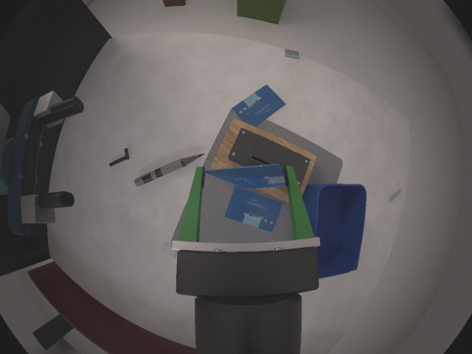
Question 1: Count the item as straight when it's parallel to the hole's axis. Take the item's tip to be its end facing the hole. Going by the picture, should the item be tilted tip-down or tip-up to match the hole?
tip-up
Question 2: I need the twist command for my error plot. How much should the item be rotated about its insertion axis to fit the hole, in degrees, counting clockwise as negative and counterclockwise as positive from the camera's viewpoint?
-24°
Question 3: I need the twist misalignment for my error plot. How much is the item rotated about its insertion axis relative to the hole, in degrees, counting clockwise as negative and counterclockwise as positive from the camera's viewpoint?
24°
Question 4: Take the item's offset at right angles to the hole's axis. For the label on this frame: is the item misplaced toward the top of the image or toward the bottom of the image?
Bottom
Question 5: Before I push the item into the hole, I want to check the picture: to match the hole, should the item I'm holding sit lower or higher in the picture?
higher
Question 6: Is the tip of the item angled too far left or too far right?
Too far right
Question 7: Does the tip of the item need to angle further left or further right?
Further left
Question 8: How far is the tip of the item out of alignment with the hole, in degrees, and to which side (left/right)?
24 degrees, right
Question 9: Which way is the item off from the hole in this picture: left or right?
left
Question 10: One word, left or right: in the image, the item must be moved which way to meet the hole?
right
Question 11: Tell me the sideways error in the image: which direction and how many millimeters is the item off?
Left, 10 mm
